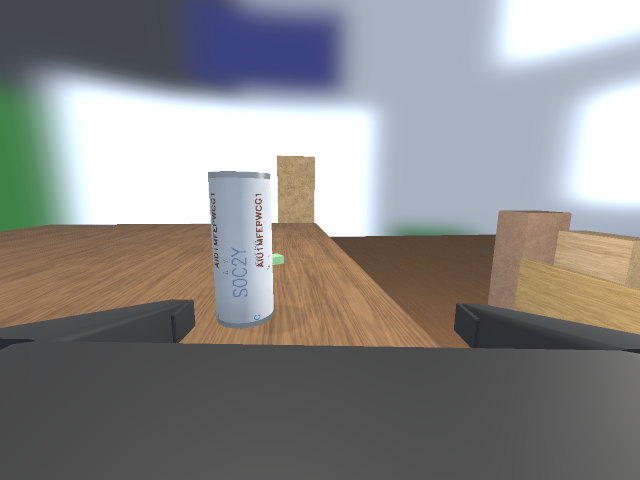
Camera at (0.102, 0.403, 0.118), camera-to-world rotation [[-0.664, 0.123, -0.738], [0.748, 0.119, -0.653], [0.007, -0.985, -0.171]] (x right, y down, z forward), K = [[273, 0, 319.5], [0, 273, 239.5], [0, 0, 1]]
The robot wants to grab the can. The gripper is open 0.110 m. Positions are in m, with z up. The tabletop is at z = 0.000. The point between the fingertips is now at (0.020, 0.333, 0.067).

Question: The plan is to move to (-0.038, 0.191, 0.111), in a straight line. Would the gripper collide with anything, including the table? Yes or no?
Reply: No

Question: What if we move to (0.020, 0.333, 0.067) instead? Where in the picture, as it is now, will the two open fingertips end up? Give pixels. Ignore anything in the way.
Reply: (195, 312) and (455, 316)

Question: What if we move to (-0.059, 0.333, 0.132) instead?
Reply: (318, 168) and (504, 169)
